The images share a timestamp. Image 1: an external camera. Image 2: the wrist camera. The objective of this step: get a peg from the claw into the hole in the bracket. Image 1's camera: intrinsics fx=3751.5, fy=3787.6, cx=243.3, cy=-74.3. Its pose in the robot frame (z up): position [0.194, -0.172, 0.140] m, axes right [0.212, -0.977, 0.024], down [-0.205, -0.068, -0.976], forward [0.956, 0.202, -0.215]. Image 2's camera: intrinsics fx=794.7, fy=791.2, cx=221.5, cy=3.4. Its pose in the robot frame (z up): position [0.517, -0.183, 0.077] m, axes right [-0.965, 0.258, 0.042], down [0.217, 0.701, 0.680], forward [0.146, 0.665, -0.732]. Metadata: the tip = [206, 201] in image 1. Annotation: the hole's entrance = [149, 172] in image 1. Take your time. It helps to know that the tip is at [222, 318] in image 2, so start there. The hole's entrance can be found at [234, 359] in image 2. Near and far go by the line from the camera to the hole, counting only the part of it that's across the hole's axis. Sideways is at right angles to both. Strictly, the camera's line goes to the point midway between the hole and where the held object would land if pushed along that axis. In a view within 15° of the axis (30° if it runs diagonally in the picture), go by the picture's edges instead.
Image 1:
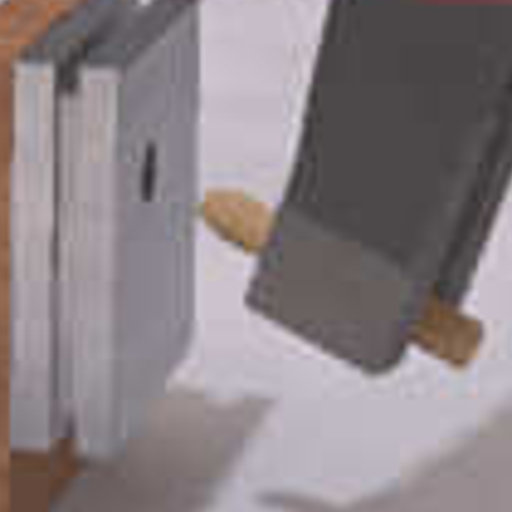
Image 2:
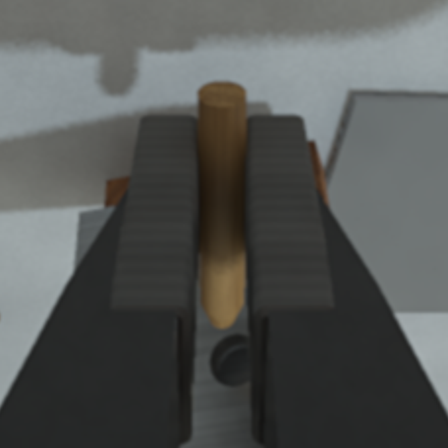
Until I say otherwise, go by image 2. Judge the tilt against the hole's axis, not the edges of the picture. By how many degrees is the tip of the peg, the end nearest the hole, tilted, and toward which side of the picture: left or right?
22° to the left

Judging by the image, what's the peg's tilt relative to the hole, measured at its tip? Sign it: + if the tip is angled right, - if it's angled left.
-22°

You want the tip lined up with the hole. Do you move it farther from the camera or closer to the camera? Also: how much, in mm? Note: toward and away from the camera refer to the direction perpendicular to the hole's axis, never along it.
Closer, 2.1 mm

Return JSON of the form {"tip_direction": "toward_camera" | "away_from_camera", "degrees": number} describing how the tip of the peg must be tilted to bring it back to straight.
{"tip_direction": "away_from_camera", "degrees": 10}

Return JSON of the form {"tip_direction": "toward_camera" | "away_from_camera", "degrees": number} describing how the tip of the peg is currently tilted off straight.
{"tip_direction": "toward_camera", "degrees": 10}
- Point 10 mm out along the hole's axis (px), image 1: [248, 181]
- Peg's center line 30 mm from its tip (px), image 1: [468, 345]
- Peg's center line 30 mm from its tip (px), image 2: [222, 96]
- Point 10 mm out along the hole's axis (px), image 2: [212, 323]
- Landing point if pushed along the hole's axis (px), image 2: [234, 339]
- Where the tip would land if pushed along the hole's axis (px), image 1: [148, 196]
